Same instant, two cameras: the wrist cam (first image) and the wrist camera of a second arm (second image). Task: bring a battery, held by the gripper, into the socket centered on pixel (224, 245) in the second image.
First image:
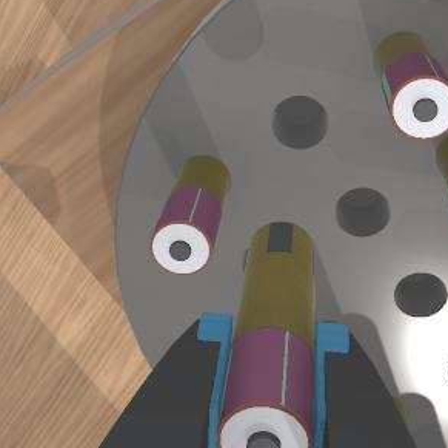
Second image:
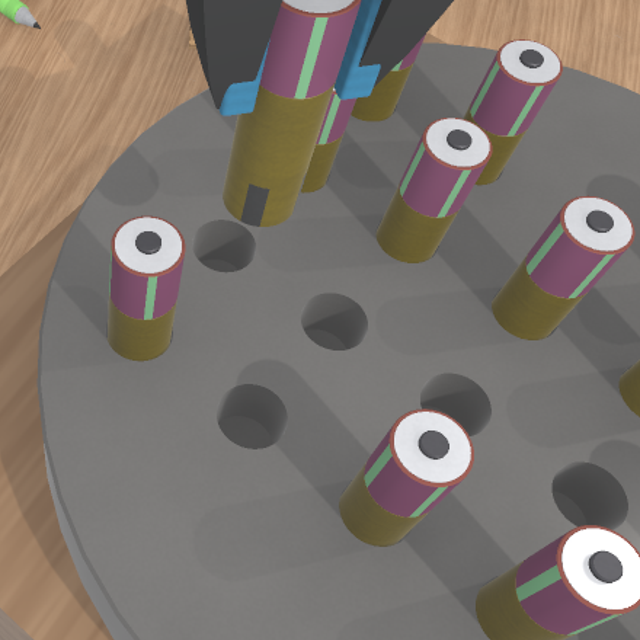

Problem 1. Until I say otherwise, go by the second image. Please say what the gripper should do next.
Move the battery 5 mm left and 14 mm farther from the camera. Then slide it straight in.
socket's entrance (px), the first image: (299, 122)
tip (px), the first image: (282, 249)
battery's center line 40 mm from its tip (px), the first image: (269, 390)
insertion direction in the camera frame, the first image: [0.06, -0.32, 0.95]
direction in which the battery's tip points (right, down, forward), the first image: [0.07, -0.32, 0.95]
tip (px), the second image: (259, 198)
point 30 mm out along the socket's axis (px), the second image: (243, 161)
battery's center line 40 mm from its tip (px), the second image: (301, 35)
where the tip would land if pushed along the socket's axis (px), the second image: (232, 298)
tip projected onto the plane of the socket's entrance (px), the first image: (288, 172)

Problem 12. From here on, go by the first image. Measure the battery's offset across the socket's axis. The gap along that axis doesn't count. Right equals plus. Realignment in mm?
2 mm

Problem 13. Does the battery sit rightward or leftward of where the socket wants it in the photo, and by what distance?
Leftward, 2 mm
